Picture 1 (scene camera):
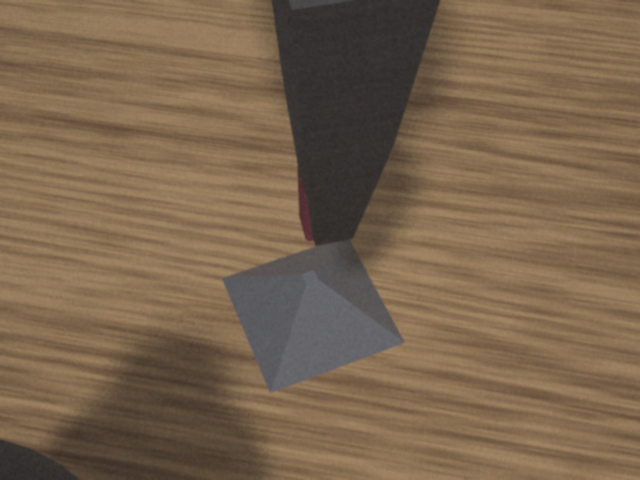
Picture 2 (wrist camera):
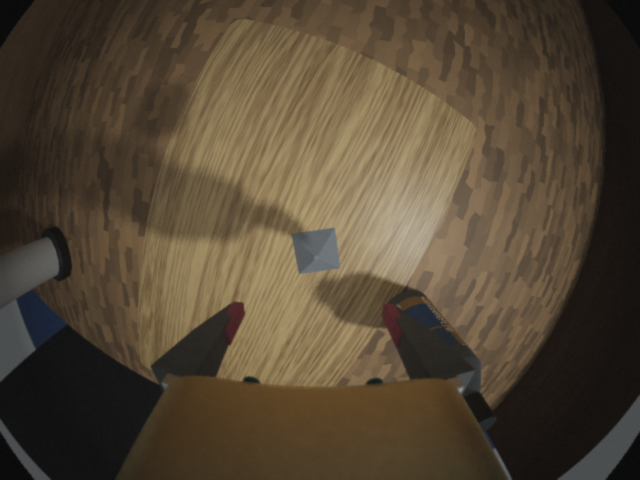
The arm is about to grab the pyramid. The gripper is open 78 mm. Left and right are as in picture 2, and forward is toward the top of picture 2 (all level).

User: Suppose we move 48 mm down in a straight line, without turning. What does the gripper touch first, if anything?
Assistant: Nothing
